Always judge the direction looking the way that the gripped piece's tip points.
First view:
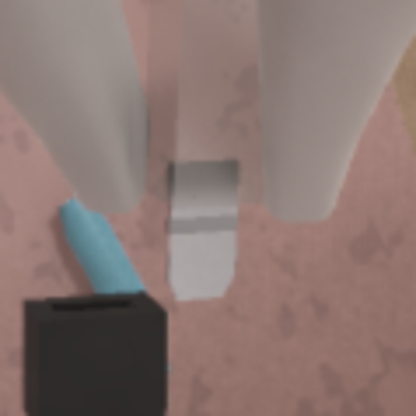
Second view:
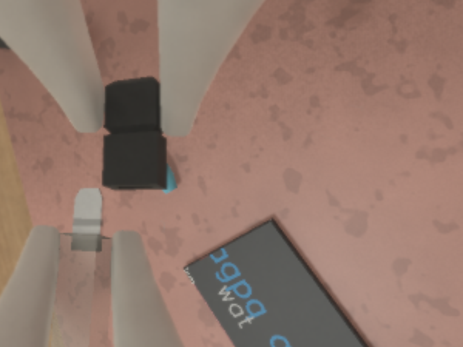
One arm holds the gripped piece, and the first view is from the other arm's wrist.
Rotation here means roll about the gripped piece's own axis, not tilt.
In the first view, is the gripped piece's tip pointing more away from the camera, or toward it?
away

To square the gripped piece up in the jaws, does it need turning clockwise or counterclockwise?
clockwise
